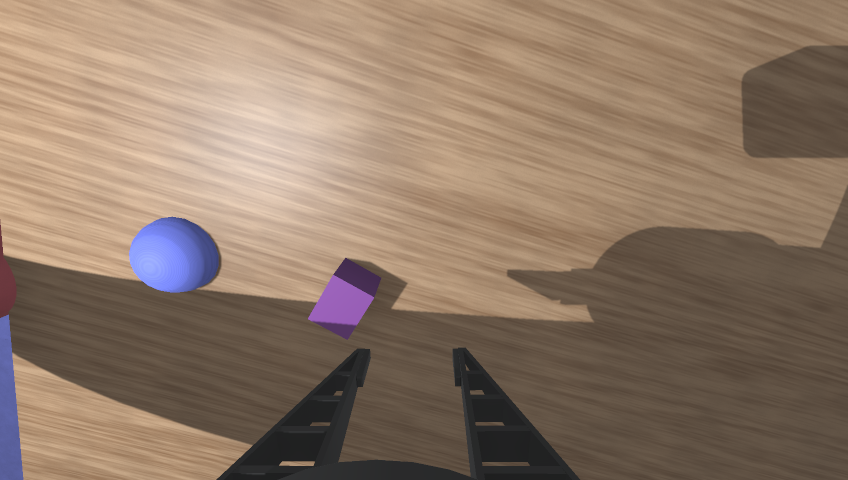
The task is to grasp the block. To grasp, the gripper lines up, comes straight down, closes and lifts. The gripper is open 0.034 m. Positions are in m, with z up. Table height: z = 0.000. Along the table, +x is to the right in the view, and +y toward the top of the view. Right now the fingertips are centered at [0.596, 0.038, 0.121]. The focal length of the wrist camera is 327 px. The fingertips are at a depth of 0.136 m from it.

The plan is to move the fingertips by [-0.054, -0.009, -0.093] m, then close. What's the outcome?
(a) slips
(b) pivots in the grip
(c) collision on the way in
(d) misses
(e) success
a
